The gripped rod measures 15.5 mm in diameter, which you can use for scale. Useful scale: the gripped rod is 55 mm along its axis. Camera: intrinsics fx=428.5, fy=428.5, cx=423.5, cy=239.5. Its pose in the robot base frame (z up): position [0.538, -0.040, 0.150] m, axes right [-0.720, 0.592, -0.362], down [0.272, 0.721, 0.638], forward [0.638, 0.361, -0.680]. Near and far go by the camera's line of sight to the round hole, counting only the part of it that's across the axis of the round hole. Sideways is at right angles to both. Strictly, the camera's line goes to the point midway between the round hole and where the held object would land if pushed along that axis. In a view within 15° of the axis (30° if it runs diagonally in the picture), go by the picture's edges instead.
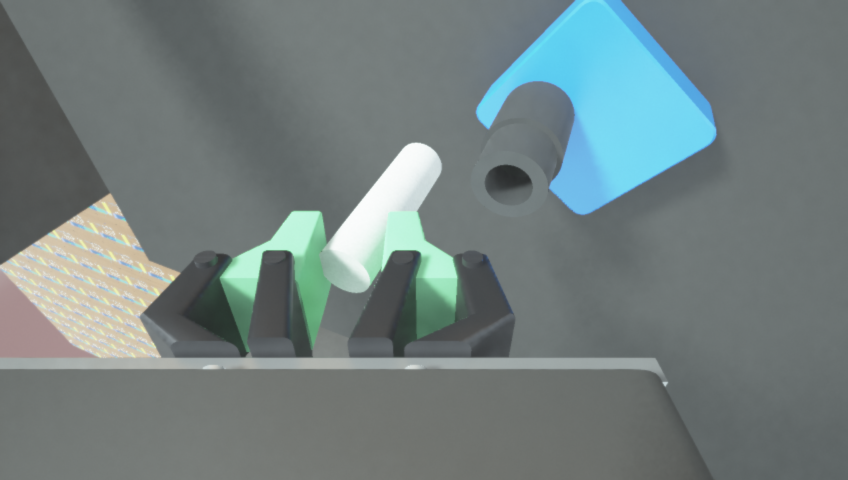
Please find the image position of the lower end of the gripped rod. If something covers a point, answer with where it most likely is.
(420, 163)

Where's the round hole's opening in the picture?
(508, 185)

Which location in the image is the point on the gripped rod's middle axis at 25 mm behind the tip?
(391, 204)

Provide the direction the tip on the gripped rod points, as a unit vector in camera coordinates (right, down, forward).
[0.36, -0.64, 0.68]

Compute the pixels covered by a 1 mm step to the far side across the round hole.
2.5

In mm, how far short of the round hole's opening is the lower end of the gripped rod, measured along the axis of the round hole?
1.1 mm

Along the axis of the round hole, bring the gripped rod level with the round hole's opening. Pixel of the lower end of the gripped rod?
(421, 161)

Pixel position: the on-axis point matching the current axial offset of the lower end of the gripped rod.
(507, 187)

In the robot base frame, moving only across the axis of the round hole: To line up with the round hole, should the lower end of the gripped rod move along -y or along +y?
+y

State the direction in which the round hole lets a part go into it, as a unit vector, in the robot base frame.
[0.00, 0.00, -1.00]

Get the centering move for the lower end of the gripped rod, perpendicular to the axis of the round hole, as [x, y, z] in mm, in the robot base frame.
[-22.6, 21.4, 0.0]
